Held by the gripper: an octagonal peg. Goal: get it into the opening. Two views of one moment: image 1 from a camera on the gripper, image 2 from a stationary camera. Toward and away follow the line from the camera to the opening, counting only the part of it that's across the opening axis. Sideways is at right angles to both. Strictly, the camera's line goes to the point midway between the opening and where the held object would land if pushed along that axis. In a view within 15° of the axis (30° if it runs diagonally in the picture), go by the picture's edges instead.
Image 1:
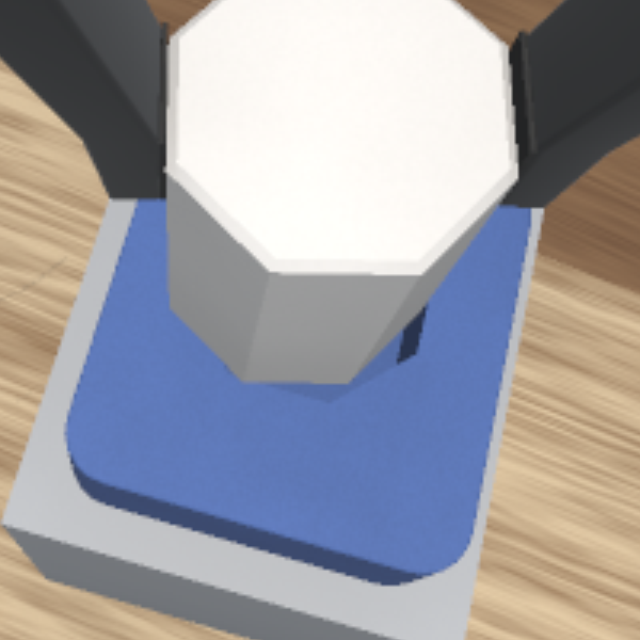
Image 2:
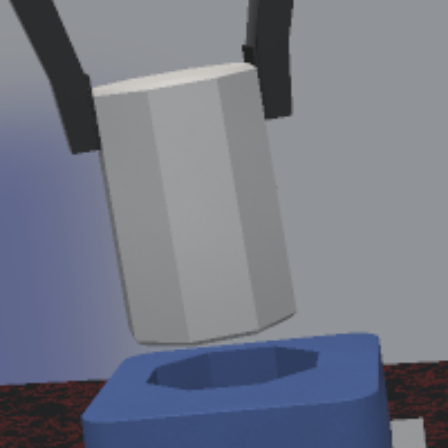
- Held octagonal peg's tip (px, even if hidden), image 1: (293, 262)
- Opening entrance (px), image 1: (309, 272)
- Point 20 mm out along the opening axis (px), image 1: (327, 231)
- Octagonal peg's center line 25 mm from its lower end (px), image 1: (309, 209)
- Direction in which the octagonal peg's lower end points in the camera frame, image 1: [-0.04, 0.35, 0.94]
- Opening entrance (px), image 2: (233, 367)
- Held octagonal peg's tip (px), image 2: (212, 325)
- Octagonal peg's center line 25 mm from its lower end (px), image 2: (194, 222)
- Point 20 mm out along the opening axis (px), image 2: (222, 285)
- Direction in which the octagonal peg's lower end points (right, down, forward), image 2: [0.17, 0.98, 0.05]
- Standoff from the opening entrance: 1.1 cm
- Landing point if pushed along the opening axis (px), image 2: (218, 371)
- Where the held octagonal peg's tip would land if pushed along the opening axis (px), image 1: (285, 283)
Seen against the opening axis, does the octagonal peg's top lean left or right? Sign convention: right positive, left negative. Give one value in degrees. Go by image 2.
-2
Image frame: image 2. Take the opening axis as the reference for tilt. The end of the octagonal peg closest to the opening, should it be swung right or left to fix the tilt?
It should be swung left.
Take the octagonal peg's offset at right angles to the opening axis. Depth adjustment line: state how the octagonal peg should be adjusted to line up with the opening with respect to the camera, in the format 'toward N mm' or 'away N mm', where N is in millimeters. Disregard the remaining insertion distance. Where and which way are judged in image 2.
away 3 mm
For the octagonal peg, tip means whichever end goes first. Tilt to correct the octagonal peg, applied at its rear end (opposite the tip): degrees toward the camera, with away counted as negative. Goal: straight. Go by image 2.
-2°
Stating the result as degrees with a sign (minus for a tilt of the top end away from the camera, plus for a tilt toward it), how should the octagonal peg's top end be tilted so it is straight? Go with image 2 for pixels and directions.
-2°
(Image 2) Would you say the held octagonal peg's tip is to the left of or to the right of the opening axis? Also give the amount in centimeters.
0.4 cm left
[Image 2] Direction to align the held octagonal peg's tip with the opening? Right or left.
Right
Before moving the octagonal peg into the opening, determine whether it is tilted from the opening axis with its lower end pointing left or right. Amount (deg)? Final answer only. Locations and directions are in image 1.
1 degree right
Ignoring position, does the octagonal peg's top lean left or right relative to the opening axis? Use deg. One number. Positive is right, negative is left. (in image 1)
-1
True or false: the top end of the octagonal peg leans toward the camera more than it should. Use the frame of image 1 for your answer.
True
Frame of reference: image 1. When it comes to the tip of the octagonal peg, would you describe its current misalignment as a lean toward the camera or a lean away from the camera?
Away
